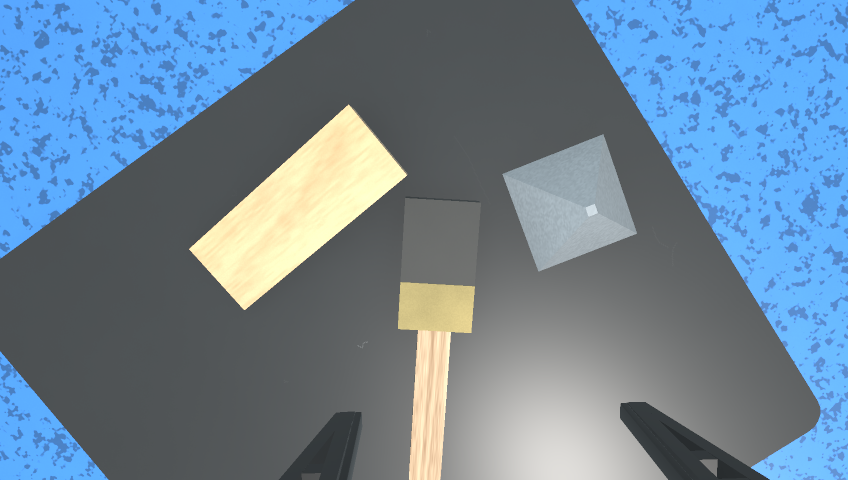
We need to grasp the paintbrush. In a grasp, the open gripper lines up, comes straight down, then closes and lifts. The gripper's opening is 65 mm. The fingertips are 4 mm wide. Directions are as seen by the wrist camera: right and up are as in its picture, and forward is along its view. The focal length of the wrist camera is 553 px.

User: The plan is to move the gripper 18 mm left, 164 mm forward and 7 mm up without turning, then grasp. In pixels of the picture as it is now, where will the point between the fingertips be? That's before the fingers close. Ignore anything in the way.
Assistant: (422, 307)

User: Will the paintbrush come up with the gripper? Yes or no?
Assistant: Yes

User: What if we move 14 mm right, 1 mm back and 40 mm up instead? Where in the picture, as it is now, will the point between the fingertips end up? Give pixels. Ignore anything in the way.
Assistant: (546, 257)

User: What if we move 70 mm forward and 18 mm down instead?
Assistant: (468, 402)

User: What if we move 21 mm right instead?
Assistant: (573, 414)

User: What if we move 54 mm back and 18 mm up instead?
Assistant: (533, 408)

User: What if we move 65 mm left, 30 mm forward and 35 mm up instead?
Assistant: (266, 268)

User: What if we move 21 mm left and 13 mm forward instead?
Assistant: (409, 399)

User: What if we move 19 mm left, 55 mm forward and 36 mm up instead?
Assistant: (418, 263)

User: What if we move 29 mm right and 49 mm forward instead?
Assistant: (557, 369)
